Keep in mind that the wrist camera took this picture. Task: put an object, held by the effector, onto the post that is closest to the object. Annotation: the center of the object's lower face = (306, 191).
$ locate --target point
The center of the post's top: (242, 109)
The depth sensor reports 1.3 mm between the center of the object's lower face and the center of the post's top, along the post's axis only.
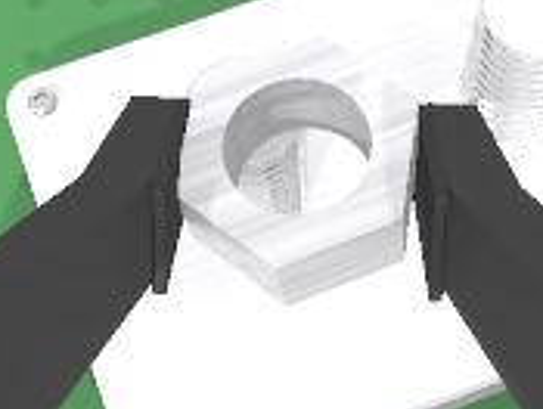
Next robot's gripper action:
Tilt the object's tail end 5° to the right, pivoting on its lower end. Move the object 7 mm to the left and 12 mm away from the viewer. Then slide it straight on.
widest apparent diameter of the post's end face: 116 px
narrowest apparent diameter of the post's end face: 103 px
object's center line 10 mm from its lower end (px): (299, 158)
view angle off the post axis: 26°
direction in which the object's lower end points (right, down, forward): [0.10, 0.42, 0.90]
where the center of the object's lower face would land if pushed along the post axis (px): (306, 195)
